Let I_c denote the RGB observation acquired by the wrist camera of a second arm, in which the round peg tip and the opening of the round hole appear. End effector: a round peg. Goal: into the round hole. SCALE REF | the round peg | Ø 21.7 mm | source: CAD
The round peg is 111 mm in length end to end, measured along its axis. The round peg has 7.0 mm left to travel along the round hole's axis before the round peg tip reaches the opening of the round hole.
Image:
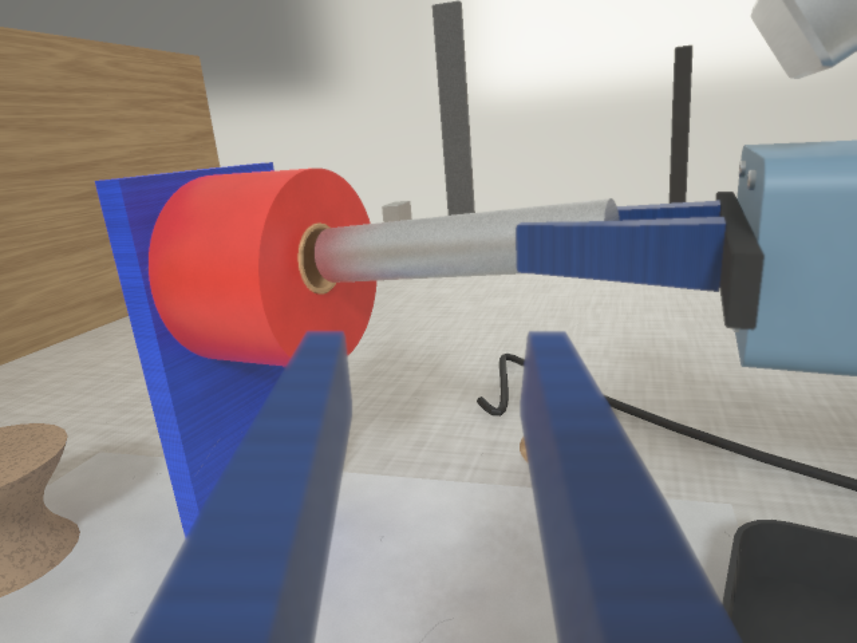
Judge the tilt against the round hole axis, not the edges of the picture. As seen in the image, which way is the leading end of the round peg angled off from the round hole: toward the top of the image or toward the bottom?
bottom
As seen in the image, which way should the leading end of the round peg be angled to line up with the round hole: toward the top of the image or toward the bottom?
top
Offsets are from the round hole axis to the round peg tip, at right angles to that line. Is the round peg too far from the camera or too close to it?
Too close to the camera, by 2.7 mm.
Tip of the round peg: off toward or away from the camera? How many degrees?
Away, 5°
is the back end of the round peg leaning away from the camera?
no
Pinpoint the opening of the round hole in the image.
(322, 258)
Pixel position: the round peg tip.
(332, 255)
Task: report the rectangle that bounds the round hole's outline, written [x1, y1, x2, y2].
[304, 229, 339, 288]
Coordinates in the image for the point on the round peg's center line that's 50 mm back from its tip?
(441, 247)
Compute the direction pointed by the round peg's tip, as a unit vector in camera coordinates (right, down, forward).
[-0.87, 0.00, 0.50]
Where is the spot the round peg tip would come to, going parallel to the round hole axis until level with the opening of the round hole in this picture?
(318, 255)
